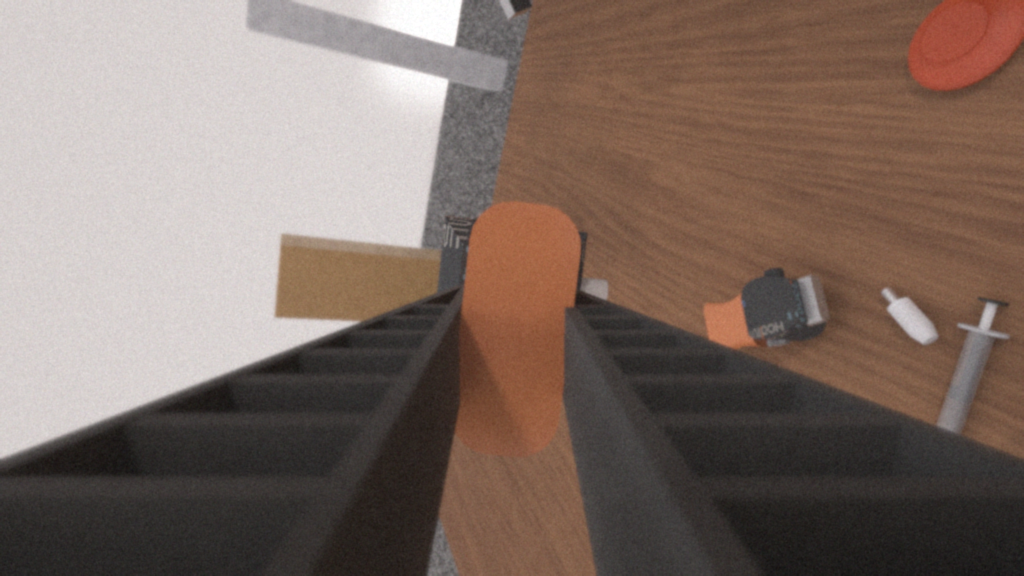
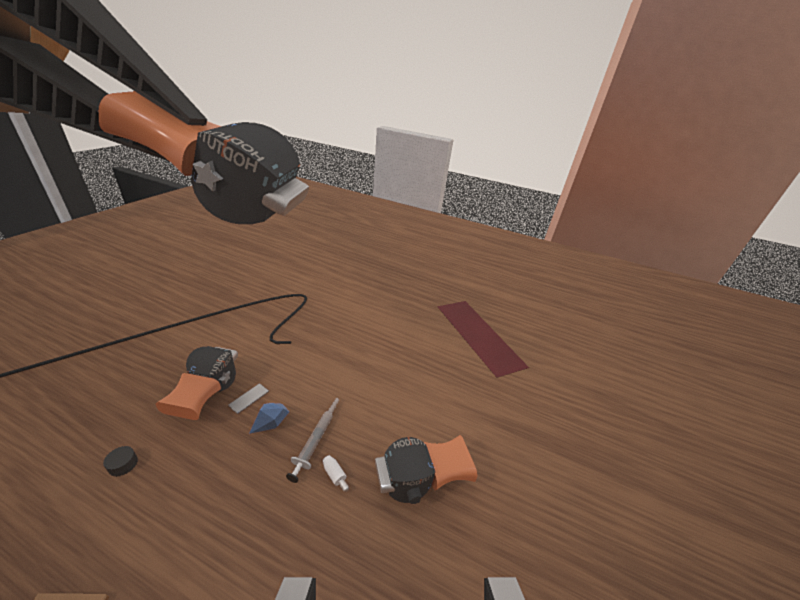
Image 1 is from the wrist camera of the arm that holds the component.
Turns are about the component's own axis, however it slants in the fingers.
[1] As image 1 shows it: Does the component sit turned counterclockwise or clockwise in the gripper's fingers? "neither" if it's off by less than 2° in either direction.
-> clockwise
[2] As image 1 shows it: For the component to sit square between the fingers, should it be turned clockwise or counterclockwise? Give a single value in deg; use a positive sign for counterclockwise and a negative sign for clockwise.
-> 7
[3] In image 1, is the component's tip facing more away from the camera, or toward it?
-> away
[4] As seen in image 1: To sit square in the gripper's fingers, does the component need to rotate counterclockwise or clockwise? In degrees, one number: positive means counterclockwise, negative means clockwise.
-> 7
